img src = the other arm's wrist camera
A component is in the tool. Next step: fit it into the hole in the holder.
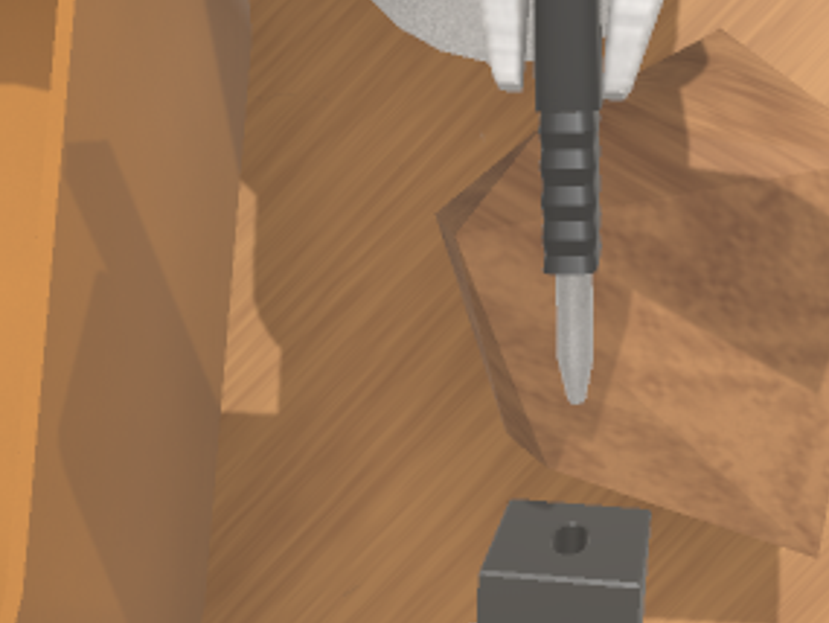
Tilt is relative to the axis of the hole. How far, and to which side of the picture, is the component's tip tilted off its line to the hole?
4° to the right

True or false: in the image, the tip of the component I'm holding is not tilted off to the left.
True
